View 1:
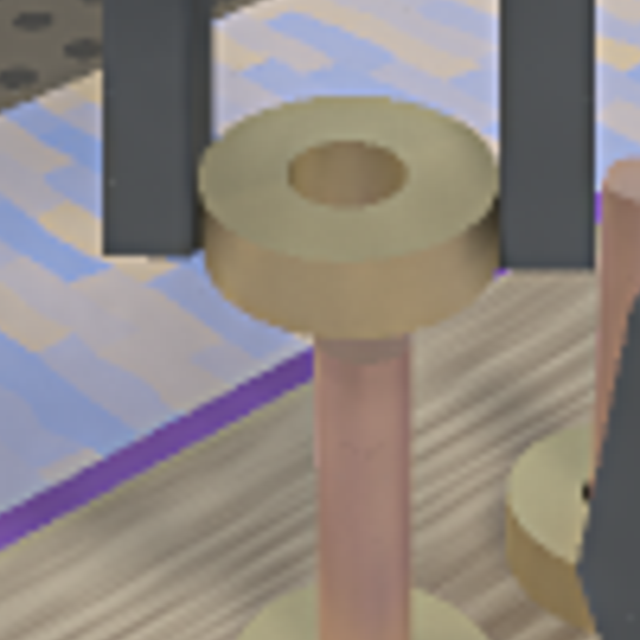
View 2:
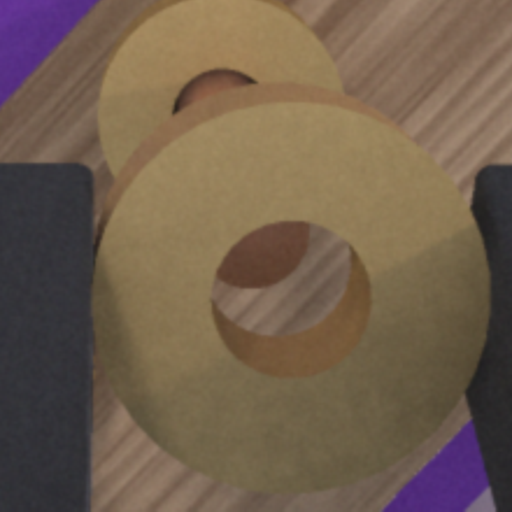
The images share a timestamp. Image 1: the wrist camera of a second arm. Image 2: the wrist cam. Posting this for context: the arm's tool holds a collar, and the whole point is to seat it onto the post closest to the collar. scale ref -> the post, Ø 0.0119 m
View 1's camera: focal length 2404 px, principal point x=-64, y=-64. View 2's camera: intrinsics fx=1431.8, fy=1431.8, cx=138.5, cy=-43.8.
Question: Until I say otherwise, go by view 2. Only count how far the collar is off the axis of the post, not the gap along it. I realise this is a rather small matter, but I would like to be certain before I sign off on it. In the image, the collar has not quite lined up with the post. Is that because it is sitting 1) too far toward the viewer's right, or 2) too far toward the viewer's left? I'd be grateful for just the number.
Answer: 1
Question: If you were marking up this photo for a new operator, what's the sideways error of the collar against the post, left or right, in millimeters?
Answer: Right, 1.6 mm
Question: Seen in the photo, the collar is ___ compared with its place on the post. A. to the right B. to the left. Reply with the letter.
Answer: A
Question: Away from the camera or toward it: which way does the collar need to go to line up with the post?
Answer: away
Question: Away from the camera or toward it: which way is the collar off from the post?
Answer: toward
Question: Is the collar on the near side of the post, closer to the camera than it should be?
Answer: Yes
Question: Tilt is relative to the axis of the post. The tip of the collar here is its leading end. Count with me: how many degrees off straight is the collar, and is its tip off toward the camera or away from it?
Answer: 2.2 degrees, away from the camera.
